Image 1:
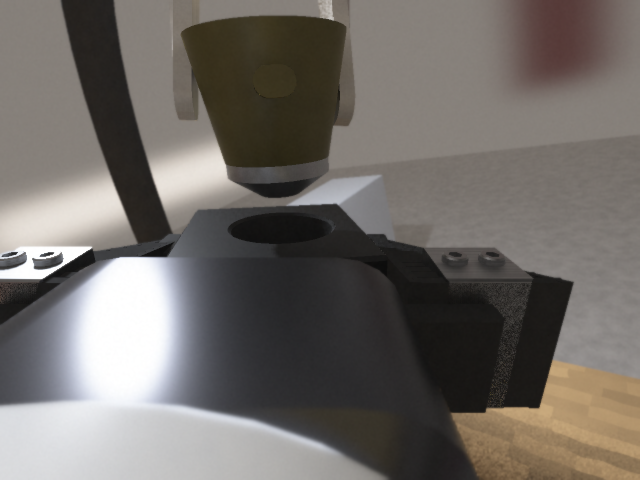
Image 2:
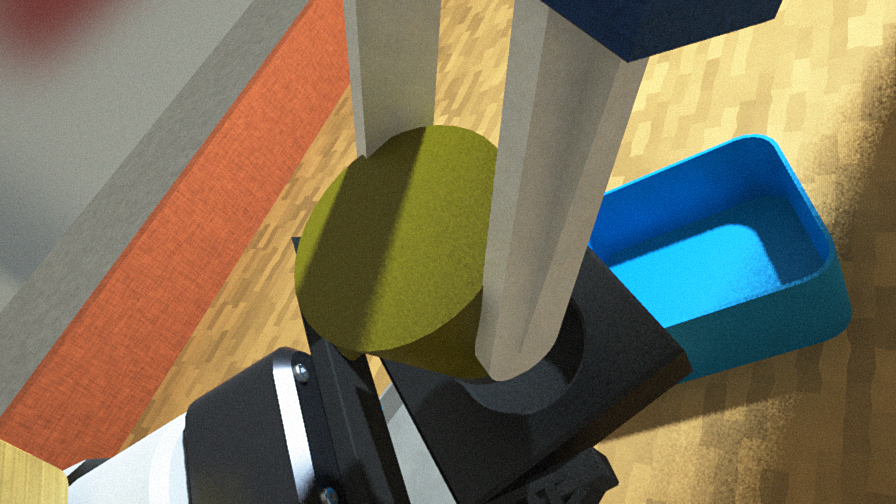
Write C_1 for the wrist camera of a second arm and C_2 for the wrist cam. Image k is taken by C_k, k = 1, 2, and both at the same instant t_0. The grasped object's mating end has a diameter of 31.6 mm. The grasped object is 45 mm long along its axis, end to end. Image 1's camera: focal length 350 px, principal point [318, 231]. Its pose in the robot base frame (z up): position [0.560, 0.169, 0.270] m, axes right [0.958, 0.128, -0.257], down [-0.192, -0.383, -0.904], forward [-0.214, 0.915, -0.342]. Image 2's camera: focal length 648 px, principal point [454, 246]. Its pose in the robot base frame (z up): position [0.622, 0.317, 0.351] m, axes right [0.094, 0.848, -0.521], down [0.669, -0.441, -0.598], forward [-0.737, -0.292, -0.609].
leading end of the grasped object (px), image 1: [280, 192]
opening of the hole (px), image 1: [282, 225]
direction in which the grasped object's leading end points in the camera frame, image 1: [0.06, 0.94, 0.34]
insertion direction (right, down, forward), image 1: [0.01, 0.95, 0.31]
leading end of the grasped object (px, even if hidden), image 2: [501, 325]
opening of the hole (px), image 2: [515, 343]
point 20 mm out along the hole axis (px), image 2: [484, 312]
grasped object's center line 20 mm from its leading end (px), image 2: [461, 288]
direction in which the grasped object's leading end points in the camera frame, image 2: [0.46, 0.47, 0.75]
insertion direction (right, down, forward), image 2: [0.41, 0.45, 0.79]
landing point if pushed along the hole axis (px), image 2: [517, 341]
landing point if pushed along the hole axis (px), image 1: [282, 225]
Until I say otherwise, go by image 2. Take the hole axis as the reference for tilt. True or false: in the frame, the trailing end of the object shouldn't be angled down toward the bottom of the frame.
False
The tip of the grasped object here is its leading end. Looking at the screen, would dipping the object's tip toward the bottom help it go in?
No
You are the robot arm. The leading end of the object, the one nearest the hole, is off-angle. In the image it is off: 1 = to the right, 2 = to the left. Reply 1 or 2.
1
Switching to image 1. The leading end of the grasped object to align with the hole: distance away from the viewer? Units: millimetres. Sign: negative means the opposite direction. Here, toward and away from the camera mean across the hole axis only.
-0.6
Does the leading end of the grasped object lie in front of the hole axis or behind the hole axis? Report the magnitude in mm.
0.6 mm behind
